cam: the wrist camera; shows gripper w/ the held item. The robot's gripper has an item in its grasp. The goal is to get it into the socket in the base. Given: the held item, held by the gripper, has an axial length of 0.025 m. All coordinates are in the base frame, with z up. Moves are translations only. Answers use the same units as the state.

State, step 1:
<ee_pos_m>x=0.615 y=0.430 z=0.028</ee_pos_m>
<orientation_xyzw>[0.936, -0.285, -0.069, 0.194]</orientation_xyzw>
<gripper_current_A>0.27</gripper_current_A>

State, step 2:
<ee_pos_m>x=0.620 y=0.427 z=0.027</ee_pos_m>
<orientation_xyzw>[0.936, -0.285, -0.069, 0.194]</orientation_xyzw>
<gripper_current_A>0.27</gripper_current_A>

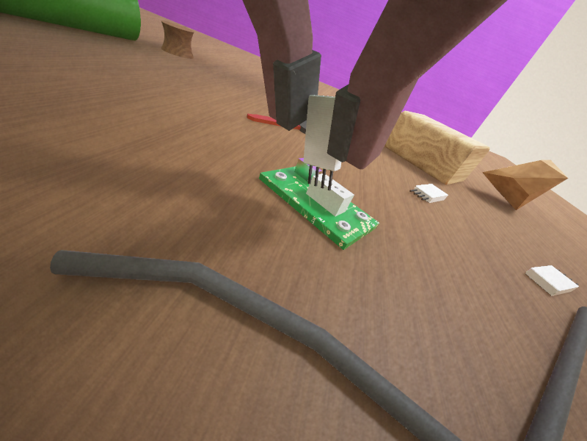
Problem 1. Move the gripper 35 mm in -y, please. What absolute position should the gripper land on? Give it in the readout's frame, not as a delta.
x=0.620 y=0.392 z=0.027
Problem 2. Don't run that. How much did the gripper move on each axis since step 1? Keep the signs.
x=0.005 y=-0.003 z=-0.001
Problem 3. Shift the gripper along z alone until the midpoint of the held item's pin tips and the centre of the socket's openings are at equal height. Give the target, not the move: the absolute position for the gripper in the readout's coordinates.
x=0.620 y=0.427 z=0.026
